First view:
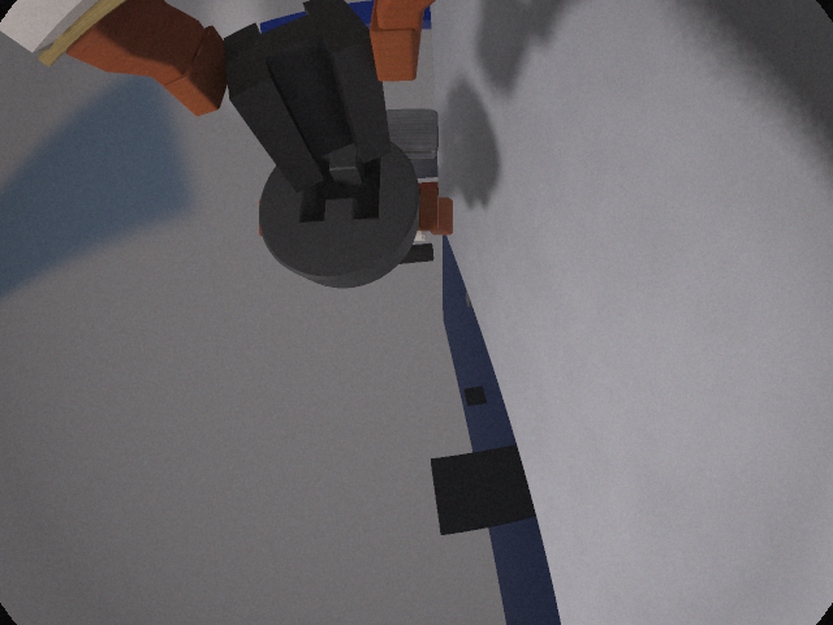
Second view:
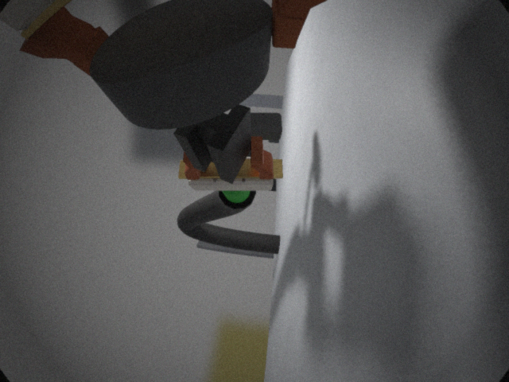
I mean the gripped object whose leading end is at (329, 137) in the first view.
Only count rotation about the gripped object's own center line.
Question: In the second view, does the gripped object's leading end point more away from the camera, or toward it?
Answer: Toward
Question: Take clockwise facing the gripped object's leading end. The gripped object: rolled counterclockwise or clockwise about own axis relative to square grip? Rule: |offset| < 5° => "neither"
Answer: Clockwise
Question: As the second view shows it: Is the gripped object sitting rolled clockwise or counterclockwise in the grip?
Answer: Clockwise
